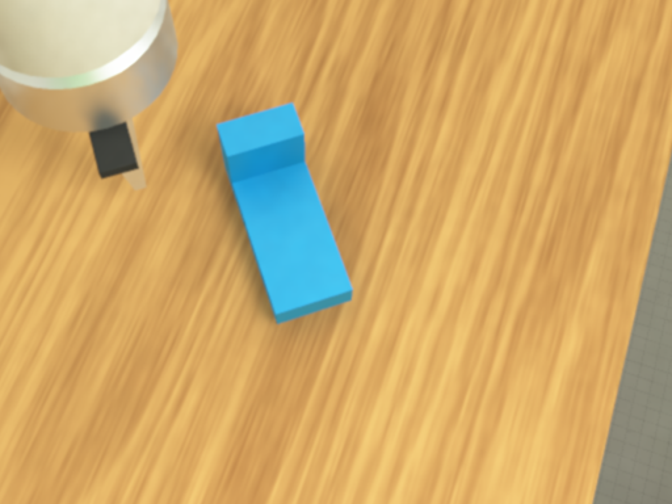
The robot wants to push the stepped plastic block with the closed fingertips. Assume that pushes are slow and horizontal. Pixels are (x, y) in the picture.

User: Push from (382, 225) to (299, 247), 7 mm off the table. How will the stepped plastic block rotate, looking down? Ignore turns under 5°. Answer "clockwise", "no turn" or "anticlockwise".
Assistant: clockwise
